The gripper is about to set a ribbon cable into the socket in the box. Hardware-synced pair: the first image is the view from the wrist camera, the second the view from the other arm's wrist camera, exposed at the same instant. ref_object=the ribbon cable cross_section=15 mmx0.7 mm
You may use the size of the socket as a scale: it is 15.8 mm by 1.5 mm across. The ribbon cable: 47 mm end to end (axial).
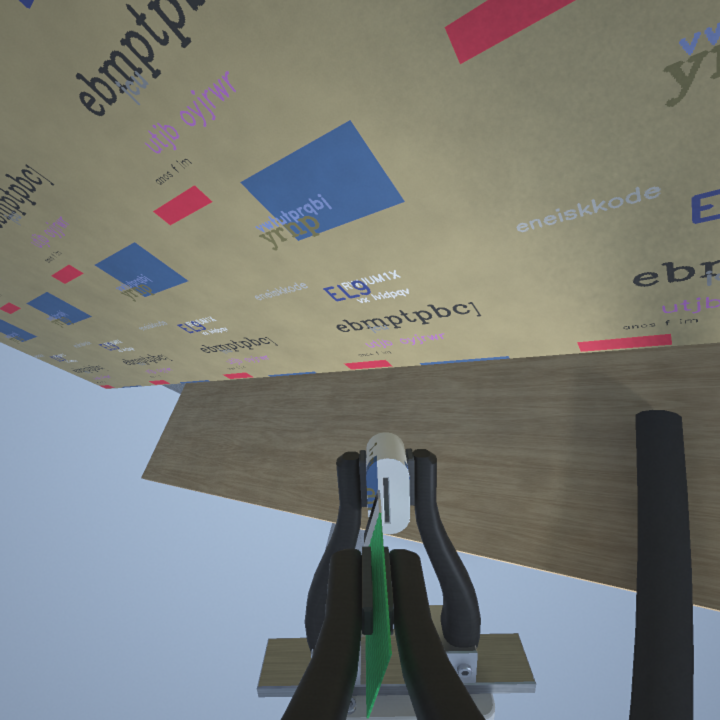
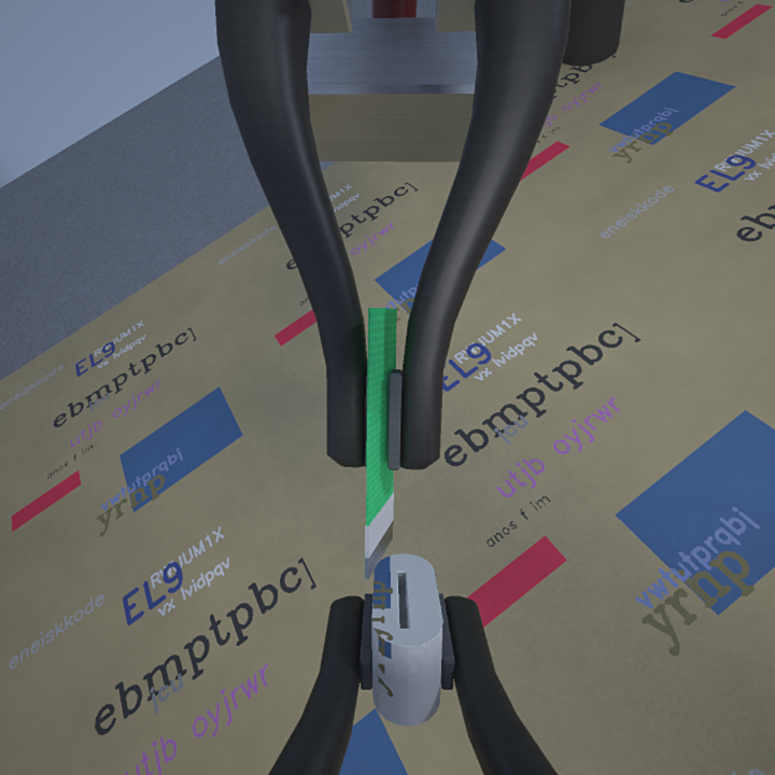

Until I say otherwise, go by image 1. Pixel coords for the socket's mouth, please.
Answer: x=386, y=500

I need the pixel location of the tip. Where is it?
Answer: x=371, y=512

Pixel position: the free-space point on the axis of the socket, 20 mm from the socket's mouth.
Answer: x=389, y=550

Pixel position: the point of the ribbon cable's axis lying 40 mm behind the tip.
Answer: x=377, y=648

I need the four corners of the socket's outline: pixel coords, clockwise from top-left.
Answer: x=382, y=478, x=388, y=477, x=389, y=523, x=384, y=523

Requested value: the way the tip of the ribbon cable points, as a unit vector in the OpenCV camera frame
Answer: [0.00, -0.27, 0.96]

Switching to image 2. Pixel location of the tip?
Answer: x=379, y=556

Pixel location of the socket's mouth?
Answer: x=402, y=596

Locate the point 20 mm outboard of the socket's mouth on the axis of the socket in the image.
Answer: x=403, y=500

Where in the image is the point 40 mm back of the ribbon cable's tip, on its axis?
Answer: x=383, y=347

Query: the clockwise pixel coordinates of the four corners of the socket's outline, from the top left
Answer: x=397, y=571, x=405, y=571, x=408, y=627, x=399, y=627

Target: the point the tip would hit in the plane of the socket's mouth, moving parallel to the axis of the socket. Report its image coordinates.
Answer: x=380, y=590

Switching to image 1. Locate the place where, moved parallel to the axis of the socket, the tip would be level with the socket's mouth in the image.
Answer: x=371, y=496

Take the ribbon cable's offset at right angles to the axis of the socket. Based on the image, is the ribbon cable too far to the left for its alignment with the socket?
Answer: Yes

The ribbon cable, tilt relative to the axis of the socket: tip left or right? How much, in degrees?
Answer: left, 1 degree

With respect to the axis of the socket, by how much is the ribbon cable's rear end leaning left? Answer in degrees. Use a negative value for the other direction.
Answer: -1

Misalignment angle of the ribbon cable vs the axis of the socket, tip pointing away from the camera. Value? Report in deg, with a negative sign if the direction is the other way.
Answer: +2

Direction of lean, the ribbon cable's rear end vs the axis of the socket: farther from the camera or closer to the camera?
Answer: closer

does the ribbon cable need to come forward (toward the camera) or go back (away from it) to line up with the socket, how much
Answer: back, 1.8 mm

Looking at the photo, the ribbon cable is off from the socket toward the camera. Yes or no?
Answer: Yes

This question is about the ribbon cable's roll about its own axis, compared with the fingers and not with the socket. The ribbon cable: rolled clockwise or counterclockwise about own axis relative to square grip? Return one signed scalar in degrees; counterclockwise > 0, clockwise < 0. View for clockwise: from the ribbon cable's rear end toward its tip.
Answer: -14

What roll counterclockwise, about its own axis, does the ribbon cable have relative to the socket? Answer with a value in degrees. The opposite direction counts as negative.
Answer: -17

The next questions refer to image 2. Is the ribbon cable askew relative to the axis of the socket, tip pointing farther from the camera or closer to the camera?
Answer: closer
